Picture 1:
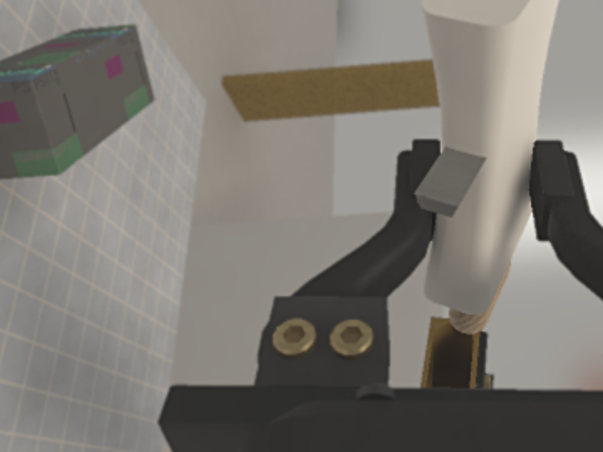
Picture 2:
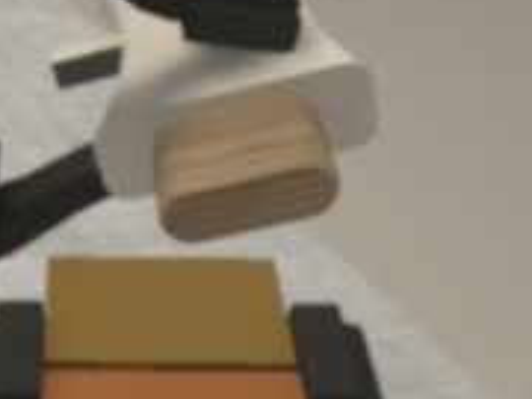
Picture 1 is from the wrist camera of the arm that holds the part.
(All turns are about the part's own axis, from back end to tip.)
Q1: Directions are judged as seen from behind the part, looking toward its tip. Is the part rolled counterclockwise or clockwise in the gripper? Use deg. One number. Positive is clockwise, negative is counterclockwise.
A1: 23
